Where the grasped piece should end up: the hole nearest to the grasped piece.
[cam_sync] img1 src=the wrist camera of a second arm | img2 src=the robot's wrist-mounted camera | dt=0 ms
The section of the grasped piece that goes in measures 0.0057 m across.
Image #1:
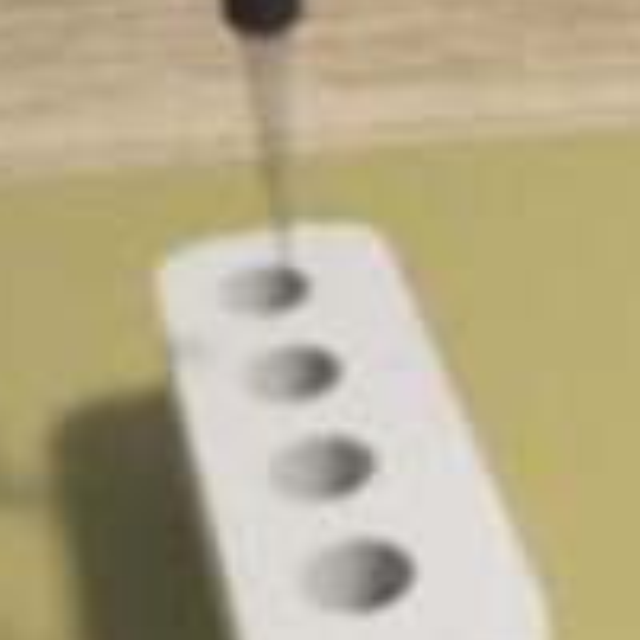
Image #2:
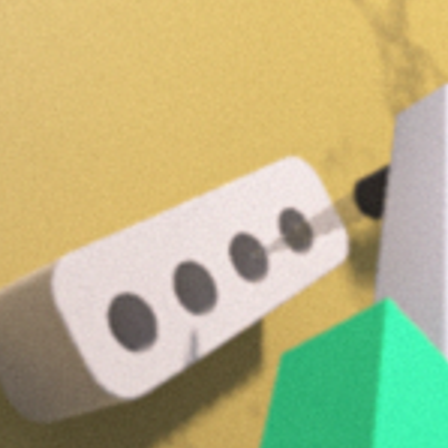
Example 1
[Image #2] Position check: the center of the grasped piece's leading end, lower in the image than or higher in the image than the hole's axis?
higher
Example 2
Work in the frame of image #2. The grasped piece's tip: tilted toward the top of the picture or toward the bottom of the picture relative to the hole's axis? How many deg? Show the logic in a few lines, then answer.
Tip at (250, 259)
30 mm back along its center line: (368, 200)
If it were straight, that would be at (365, 208)
The difference has a component of 6.3 px toward the top of the picture
At about 5.64 px/mm, that's 6.3 / 5.64 = 1.1 mm
Its tail end leans asin(1.1 / 30) = 2° that way, so its tip points toward the bottom of the picture
Answer: down, 2°
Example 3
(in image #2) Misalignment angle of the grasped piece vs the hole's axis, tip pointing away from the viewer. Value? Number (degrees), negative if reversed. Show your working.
If it were straight, the grasped piece would be seen about 48° from end-on
It's seen about 52° from end-on
Its tail end leans 52 - 48 = 4° away from the viewer, so its tip points toward the viewer
Answer: -4
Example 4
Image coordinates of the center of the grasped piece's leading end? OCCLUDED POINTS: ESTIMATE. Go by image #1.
(284, 263)
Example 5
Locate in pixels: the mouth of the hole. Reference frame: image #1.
(290, 373)
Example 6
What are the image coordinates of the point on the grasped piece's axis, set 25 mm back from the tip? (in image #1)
(266, 59)
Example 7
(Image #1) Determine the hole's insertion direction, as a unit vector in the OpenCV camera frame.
[0.04, 0.81, 0.59]
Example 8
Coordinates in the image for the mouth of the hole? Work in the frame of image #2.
(195, 288)
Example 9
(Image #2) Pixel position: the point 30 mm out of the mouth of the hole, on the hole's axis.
(299, 244)
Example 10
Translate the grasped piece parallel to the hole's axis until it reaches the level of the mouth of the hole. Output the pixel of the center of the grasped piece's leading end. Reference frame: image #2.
(199, 280)
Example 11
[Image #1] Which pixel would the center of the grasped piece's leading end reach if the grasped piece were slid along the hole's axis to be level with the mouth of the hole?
(301, 381)
